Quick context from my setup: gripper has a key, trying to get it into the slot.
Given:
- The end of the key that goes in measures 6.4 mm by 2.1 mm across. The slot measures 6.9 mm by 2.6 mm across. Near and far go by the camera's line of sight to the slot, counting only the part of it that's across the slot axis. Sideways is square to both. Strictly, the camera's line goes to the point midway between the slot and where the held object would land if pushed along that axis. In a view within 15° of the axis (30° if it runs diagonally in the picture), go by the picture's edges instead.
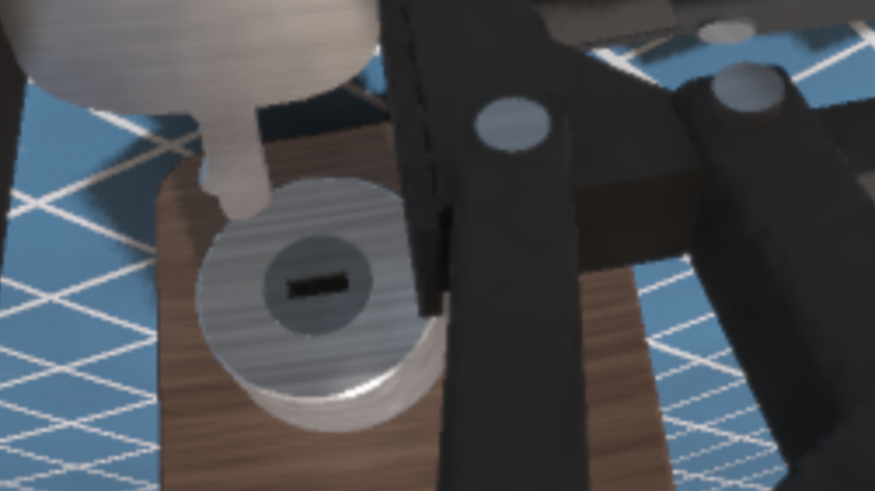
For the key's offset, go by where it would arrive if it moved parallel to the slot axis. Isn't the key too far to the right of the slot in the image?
No
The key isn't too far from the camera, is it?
No, it isn't.
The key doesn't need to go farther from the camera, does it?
Yes, it does.
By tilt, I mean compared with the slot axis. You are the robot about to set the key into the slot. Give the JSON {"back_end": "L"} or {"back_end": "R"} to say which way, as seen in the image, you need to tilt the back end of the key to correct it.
{"back_end": "L"}
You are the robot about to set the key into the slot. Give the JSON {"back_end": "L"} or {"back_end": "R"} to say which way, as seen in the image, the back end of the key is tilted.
{"back_end": "R"}
